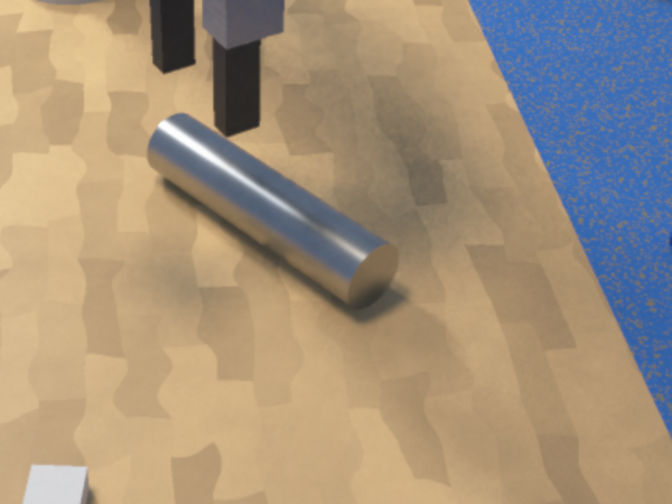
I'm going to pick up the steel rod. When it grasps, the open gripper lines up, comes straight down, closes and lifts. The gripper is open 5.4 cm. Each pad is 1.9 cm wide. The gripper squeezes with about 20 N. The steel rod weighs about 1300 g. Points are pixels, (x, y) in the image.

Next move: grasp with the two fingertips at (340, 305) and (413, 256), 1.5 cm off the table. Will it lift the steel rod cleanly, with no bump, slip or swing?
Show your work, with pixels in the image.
Way in: clear.
The fingers overlap it by 2.2 cm from their tips.
Width at the pads: 3.6 cm
Once gripped, the pads press on it head-on.
Weight: about 1300 g
Center of mass: (266, 205), 7.5 cm horizontally from the middle of where it's gripped
That's more twist than the pads can resist.
Answer: No.
